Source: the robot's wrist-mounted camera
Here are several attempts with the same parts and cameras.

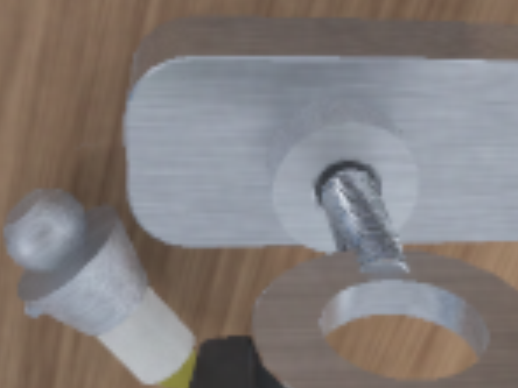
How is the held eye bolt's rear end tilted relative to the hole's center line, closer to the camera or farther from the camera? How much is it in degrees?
0°
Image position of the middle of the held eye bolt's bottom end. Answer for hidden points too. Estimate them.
[349, 193]
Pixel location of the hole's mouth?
[346, 190]
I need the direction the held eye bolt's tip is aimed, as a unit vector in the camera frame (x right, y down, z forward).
[-0.12, -0.48, 0.87]

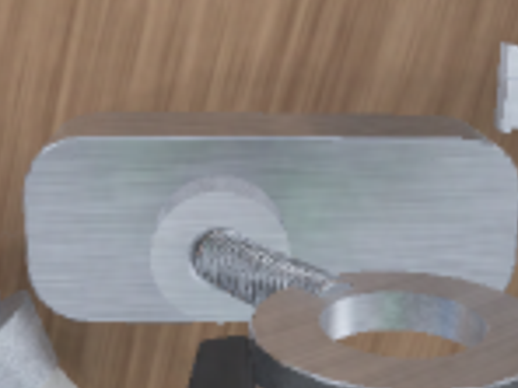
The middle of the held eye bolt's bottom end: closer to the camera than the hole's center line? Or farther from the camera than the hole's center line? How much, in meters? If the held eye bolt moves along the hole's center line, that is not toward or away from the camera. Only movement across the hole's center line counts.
closer, 0.006 m
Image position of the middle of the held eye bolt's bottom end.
[219, 256]
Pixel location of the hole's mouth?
[220, 258]
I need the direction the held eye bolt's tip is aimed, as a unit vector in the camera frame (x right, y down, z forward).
[-0.63, -0.23, 0.74]
